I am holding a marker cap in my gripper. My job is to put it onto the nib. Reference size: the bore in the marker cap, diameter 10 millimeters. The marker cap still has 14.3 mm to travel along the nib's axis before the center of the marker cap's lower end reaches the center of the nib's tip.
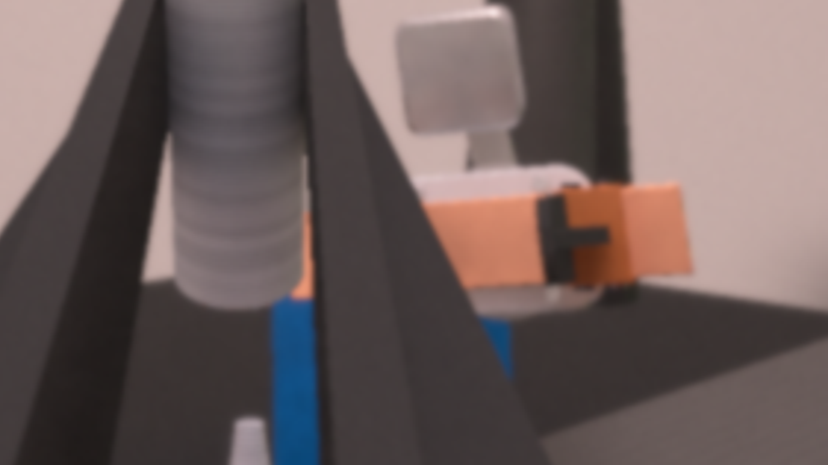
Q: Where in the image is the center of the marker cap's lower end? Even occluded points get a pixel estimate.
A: (239, 272)
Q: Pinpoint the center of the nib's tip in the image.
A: (249, 423)
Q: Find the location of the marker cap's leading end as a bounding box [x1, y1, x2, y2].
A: [174, 237, 305, 310]
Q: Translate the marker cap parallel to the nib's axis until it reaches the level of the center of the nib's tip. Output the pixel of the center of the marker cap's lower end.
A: (241, 419)
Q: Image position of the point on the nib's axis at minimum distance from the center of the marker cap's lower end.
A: (248, 274)
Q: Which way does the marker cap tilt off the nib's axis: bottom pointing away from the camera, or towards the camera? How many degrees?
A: Away, 21.9°
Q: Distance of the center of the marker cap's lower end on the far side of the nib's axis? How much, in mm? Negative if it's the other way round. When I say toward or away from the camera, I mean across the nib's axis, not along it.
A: 1
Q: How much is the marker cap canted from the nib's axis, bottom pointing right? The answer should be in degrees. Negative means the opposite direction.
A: 0.5
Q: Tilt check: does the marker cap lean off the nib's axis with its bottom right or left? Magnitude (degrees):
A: Right, 0.5°
